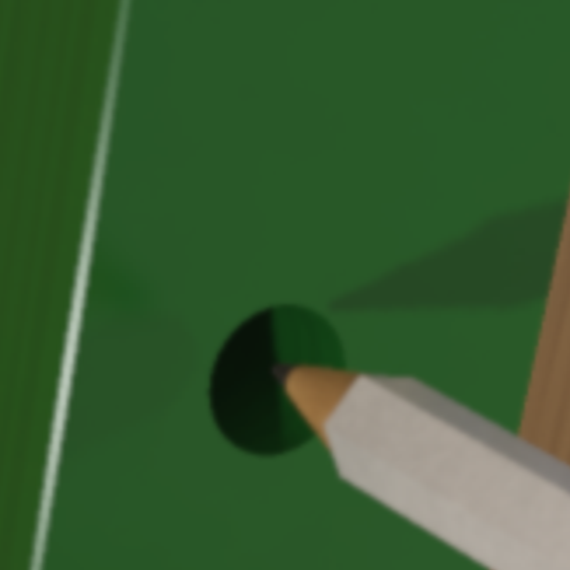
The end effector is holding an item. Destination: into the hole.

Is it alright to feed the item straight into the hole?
Not yet. Tilt the item's tail end 3° toward the top of the picture and 4° to the far side, pivoting on its leading end. Move the item 7.1 mm to the far side. Then slide it straight in.

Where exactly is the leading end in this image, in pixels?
[278, 369]

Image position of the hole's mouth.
[278, 381]

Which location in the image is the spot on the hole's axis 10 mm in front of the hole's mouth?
[362, 422]

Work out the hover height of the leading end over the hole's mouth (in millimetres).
7.8

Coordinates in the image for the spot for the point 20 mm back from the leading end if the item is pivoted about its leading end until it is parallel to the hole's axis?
[461, 460]

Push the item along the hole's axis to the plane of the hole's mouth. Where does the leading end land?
[212, 336]

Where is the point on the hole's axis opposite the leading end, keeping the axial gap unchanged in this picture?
[343, 413]

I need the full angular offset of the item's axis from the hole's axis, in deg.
4
